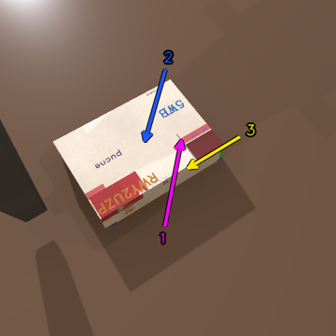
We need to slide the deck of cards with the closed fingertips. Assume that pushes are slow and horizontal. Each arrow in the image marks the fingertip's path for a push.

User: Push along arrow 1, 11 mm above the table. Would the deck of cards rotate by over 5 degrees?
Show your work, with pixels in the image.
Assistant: The push goes from (164, 225) to (181, 141).
In the image, it goes mostly up.
The center of mass is at (139, 149).
The push's line passes right of the center of mass.
Pushing up, right of the center of mass, turns it counterclockwise.
Answer: Yes
